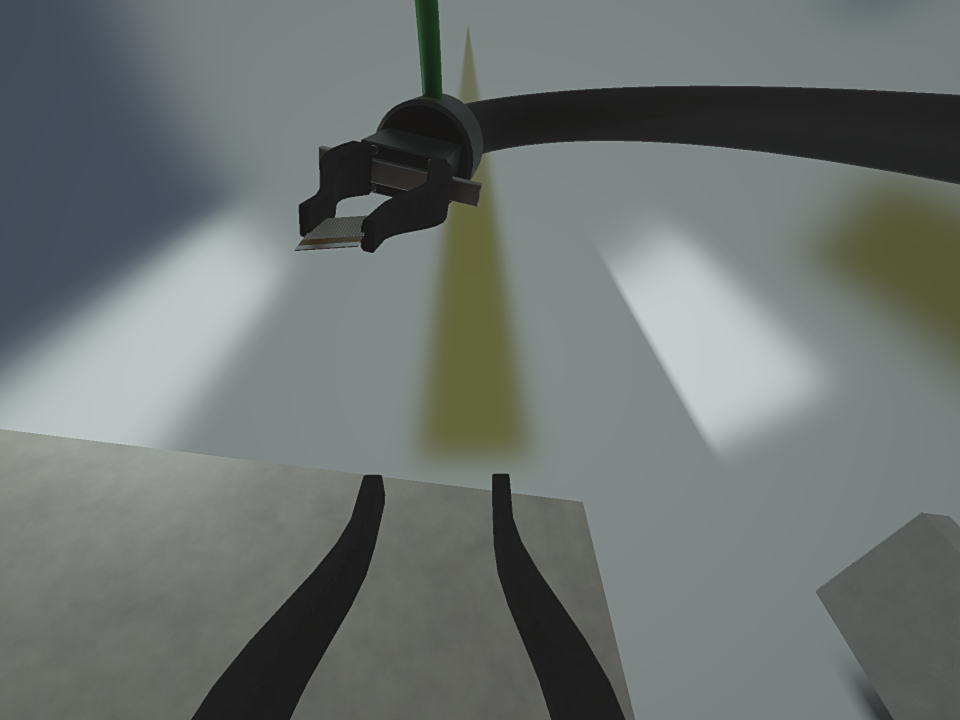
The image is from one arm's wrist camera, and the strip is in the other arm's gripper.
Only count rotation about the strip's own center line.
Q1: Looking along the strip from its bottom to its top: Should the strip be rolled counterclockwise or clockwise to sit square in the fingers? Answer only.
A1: Clockwise
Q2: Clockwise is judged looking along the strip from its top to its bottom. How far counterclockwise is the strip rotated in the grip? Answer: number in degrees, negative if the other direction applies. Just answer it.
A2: -14
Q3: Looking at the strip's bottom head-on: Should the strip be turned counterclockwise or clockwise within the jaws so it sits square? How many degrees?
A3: Clockwise, 14 degrees
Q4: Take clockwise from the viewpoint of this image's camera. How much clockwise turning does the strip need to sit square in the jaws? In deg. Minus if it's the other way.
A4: 14
